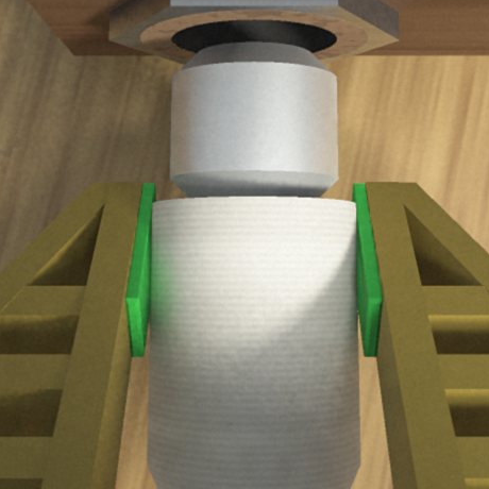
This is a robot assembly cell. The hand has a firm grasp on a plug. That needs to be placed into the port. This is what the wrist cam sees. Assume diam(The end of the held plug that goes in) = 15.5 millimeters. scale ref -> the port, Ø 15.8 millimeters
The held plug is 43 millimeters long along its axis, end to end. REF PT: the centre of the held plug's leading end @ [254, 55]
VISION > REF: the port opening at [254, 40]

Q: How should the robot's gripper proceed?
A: It's lined up and straight, so guide it straight in.
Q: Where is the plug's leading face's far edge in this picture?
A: [254, 67]
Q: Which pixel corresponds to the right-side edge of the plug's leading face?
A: [311, 55]
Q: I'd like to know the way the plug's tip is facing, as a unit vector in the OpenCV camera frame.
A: [0.00, -0.98, 0.20]
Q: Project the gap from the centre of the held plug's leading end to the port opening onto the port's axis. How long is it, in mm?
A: 1.5 mm
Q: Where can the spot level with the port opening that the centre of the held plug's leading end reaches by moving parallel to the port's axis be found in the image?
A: [254, 40]
